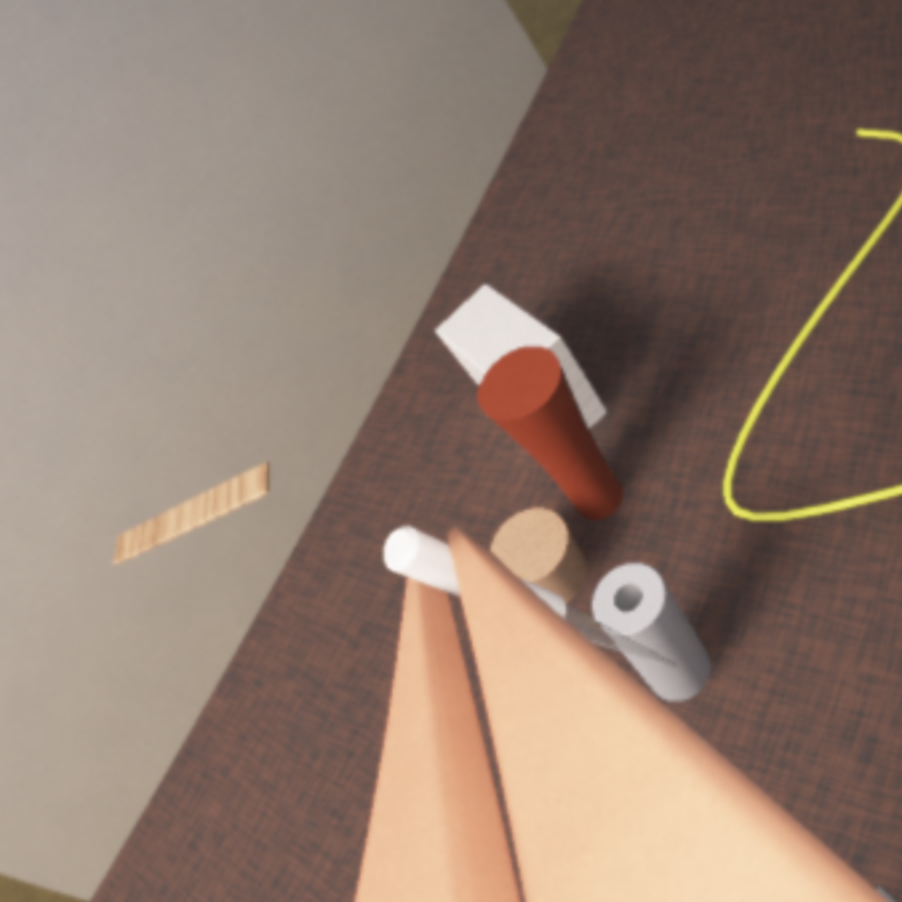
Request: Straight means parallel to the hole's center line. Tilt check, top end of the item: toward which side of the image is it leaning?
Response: Left
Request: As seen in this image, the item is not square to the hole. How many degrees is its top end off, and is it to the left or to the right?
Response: 15 degrees, to the left
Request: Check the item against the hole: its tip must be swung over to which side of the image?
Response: Left
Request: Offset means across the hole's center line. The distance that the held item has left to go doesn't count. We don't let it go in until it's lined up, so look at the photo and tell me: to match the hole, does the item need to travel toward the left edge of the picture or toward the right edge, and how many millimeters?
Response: Toward the left edge, 9 mm
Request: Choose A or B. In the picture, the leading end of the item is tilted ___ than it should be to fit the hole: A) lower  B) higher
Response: B
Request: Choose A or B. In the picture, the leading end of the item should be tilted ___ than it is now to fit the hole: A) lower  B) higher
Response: A
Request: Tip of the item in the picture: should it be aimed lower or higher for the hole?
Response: lower
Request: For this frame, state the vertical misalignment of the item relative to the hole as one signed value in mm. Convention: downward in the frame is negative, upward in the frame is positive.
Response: -30 mm
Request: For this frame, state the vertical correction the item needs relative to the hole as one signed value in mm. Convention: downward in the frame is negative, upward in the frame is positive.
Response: +30 mm
